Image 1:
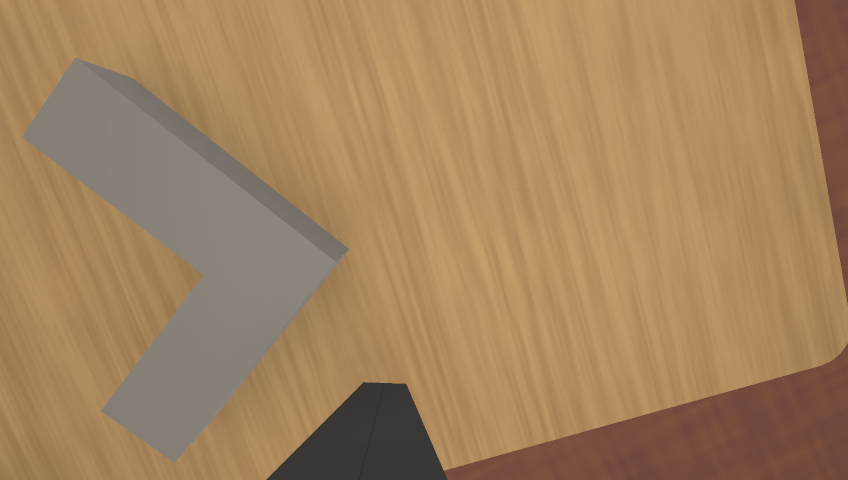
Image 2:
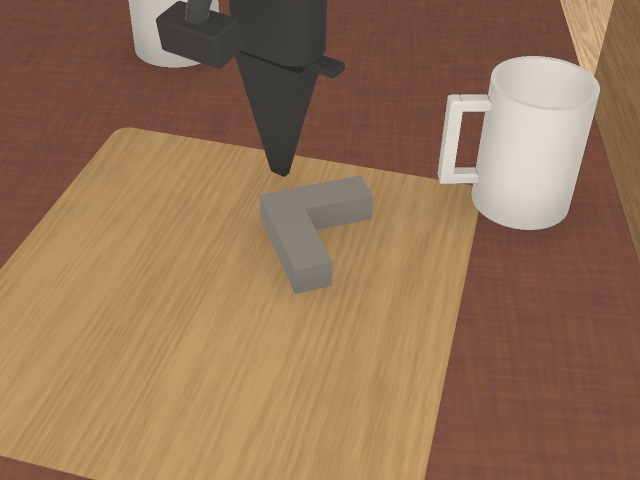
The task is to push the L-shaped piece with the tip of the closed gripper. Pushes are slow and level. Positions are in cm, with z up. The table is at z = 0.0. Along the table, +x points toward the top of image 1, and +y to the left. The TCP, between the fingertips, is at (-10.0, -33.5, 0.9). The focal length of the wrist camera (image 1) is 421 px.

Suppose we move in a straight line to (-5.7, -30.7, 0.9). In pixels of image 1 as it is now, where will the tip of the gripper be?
(291, 255)

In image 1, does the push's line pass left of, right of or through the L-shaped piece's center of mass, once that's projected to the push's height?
Right of it

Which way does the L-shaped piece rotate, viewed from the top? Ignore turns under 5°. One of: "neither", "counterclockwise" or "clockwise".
counterclockwise

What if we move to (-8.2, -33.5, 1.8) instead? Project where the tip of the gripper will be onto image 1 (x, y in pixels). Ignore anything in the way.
(381, 346)

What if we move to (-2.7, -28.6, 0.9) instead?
(215, 155)

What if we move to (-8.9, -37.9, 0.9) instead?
(526, 356)

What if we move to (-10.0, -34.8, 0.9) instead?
(429, 388)
